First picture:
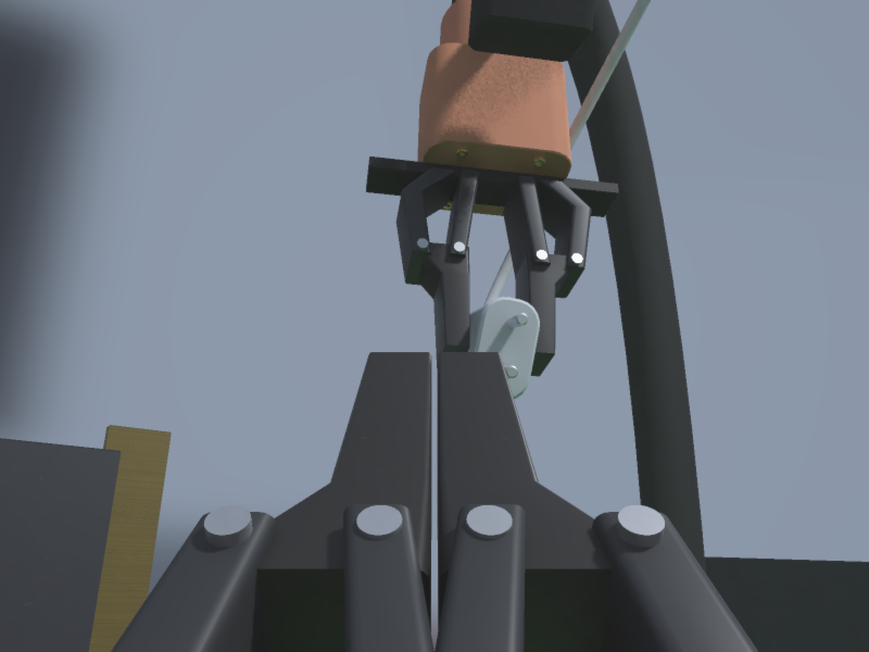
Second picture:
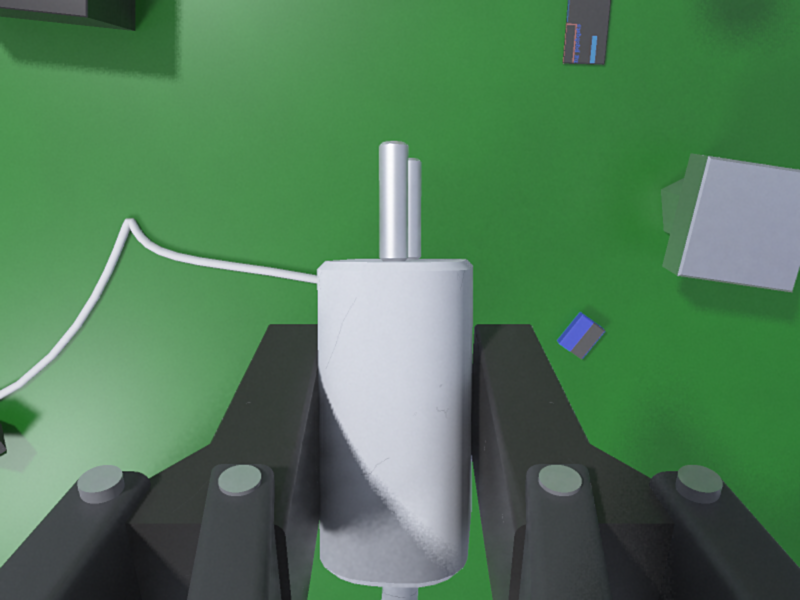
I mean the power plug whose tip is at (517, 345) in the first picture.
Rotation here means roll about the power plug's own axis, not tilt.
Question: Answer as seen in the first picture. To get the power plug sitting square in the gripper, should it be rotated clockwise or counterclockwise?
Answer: Counterclockwise
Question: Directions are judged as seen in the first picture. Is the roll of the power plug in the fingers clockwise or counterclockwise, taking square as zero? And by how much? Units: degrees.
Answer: Clockwise, 7°
